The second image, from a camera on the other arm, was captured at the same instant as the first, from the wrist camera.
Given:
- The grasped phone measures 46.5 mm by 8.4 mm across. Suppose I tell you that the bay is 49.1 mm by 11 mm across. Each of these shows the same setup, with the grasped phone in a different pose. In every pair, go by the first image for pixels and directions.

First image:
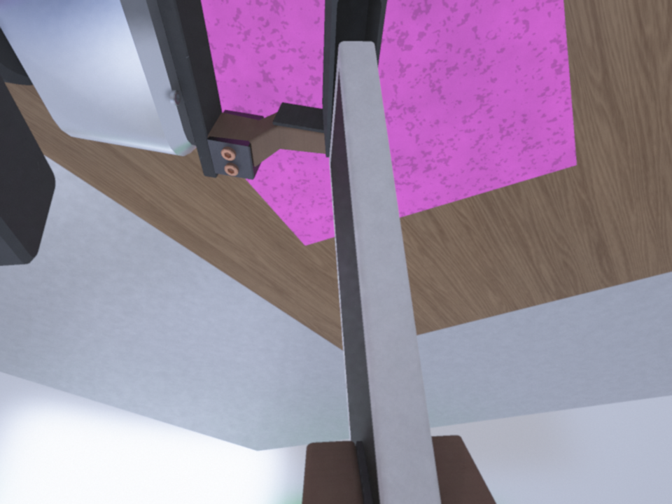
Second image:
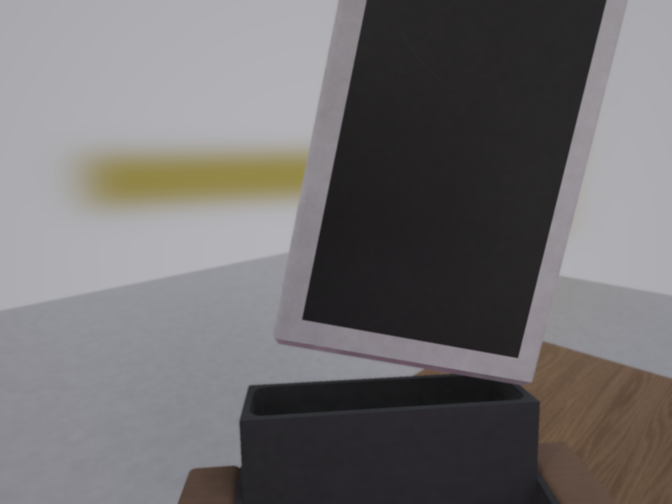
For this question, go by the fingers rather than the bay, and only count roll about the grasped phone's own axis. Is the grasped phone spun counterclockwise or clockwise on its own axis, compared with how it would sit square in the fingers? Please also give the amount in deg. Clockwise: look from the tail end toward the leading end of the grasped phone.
Clockwise, 0.1°
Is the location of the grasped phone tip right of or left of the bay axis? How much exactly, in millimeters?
Left, 2.0 mm
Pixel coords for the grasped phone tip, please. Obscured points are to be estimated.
[347, 109]

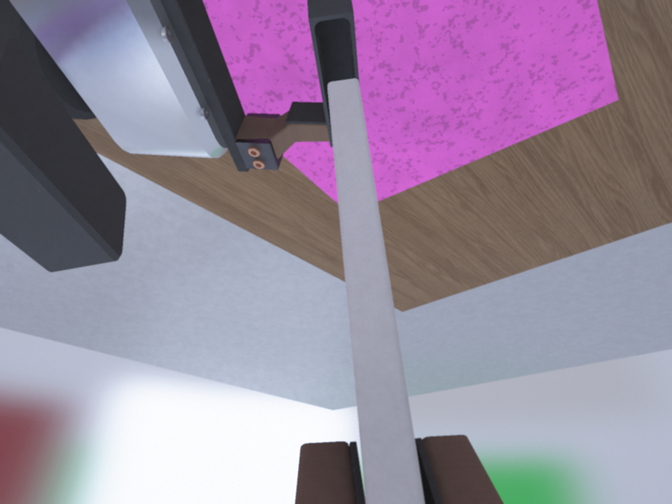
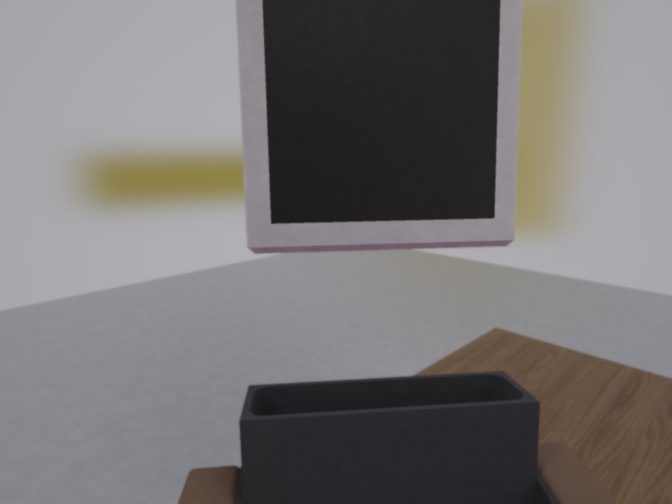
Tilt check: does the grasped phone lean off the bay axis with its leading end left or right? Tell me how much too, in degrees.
0.0°
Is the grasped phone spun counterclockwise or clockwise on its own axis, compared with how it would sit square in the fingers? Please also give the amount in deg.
Counterclockwise, 9.9°
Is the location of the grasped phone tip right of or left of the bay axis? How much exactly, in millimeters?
Right, 1.1 mm
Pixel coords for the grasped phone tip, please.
[350, 142]

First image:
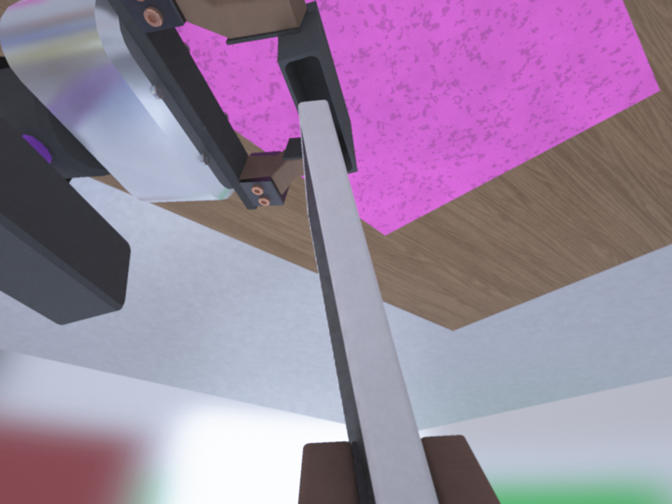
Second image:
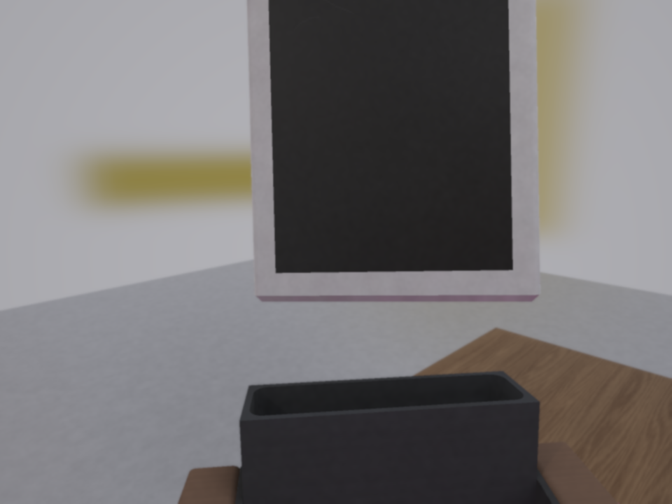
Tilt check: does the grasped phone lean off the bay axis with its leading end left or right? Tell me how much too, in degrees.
Left, 6.1°
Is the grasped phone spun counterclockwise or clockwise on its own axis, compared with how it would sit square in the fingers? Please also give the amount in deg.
Counterclockwise, 3.2°
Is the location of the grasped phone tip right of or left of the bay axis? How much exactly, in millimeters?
Left, 3.1 mm
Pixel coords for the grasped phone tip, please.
[316, 163]

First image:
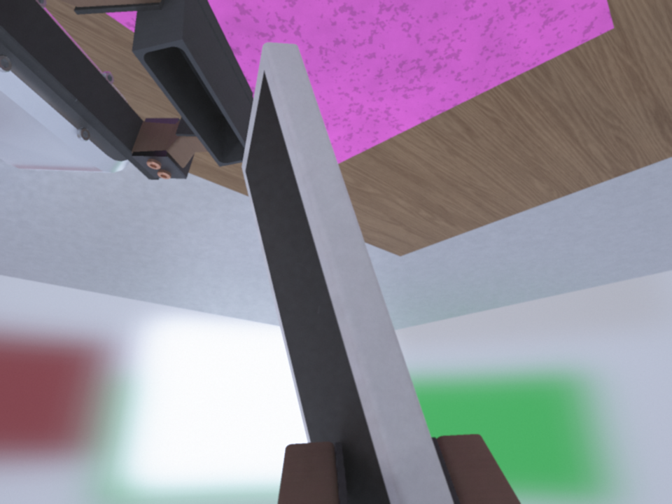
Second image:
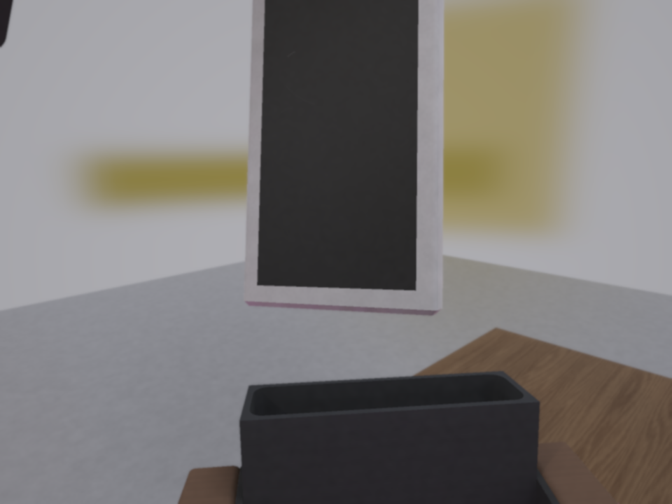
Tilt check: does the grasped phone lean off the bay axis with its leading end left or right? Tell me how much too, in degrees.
Left, 10.2°
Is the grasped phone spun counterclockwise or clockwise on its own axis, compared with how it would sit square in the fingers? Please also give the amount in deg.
Clockwise, 14.1°
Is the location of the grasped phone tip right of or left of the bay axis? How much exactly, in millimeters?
Right, 16.9 mm
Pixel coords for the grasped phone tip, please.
[264, 113]

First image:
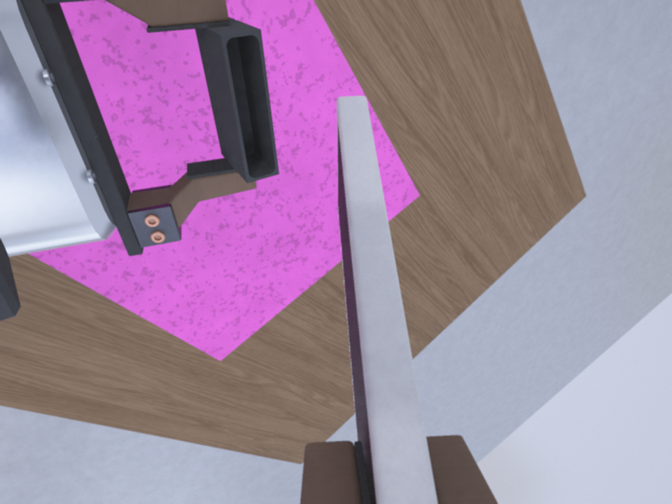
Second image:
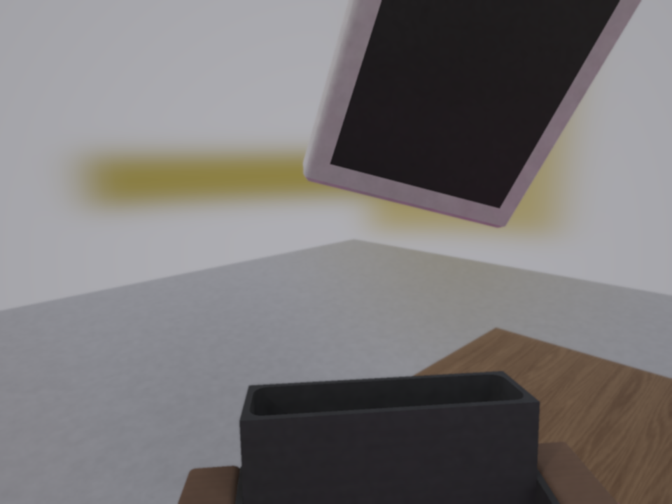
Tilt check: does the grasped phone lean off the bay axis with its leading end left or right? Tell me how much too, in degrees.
Right, 25.4°
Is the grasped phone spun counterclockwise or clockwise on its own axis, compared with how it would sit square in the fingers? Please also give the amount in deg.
Counterclockwise, 3.5°
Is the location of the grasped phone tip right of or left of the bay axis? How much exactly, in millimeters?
Right, 18.3 mm
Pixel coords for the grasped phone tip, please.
[350, 158]

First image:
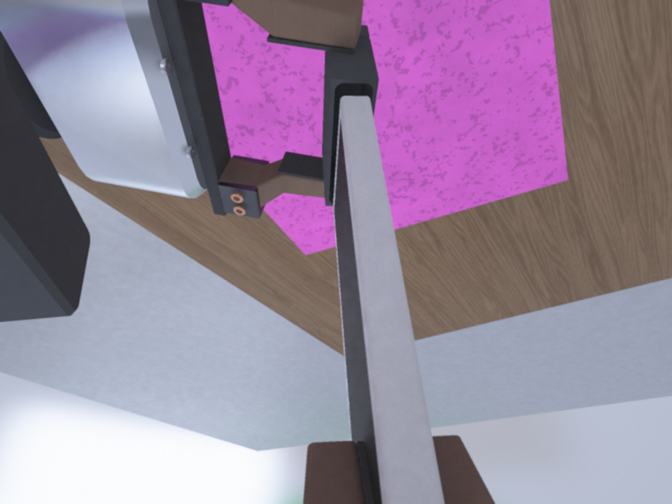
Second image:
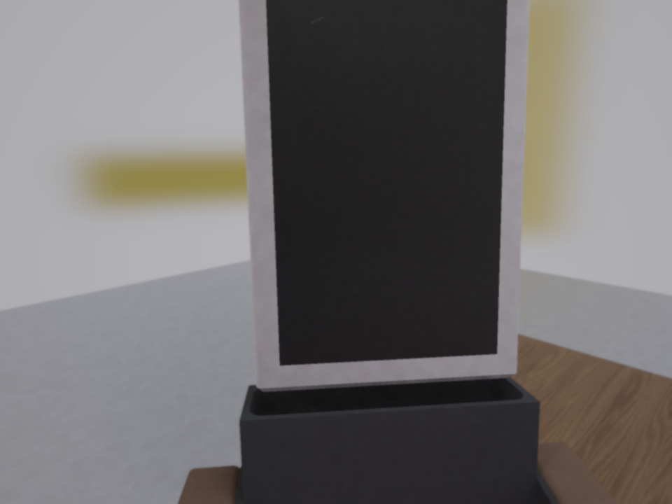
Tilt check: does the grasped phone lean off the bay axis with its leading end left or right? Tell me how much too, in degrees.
0.0°
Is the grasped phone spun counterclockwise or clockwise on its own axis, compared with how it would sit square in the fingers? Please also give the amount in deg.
0.0°
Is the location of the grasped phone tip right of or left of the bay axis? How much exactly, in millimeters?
0.0 mm
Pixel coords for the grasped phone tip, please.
[348, 158]
